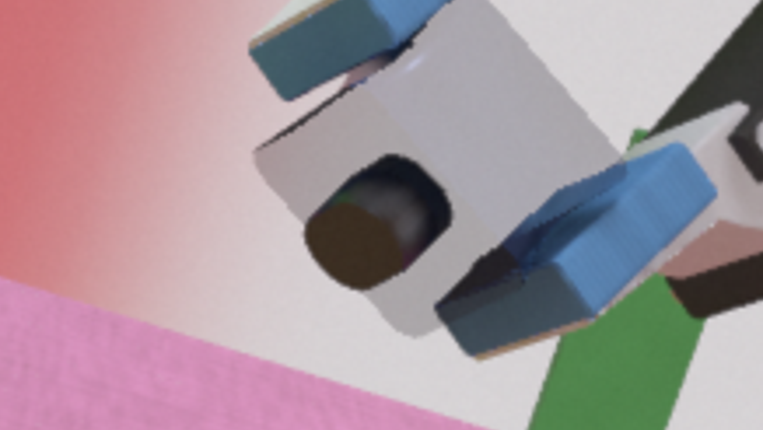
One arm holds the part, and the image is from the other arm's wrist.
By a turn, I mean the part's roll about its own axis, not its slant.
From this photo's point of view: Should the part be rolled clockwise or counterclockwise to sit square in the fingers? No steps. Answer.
Clockwise
